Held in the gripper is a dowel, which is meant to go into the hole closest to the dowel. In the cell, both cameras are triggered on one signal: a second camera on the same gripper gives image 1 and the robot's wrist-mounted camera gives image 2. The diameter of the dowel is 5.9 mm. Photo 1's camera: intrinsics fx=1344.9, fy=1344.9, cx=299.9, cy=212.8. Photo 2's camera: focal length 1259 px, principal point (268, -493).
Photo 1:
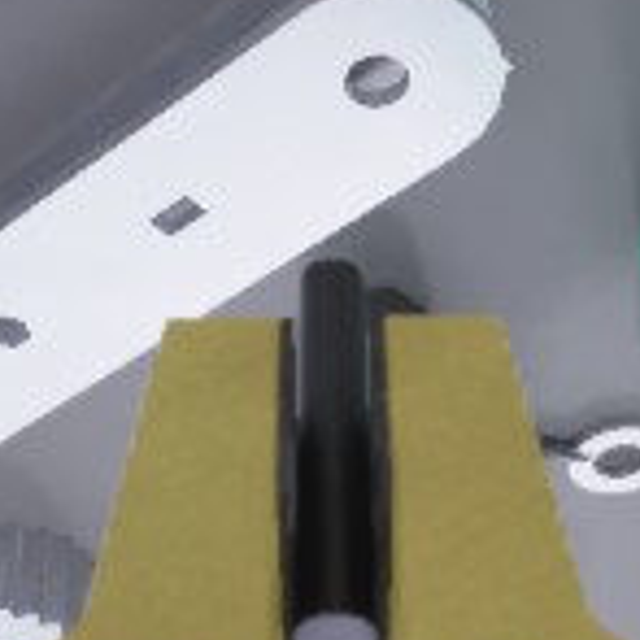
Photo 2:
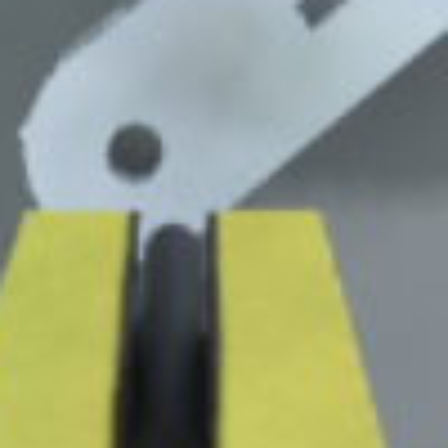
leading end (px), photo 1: (331, 281)
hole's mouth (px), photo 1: (377, 81)
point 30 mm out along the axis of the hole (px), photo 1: (403, 280)
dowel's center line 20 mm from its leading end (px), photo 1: (333, 455)
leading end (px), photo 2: (172, 253)
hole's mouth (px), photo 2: (134, 154)
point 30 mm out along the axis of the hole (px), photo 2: (108, 251)
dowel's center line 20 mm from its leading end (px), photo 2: (168, 354)
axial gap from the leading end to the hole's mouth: 29.9 mm
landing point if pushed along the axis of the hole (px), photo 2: (186, 156)
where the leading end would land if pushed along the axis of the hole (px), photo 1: (316, 83)
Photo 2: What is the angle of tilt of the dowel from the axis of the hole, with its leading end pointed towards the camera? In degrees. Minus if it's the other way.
1
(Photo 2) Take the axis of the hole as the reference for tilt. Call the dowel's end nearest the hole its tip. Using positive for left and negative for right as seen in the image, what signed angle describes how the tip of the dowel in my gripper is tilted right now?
3°
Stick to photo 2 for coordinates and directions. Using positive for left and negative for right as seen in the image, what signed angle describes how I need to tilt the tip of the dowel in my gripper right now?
-3°
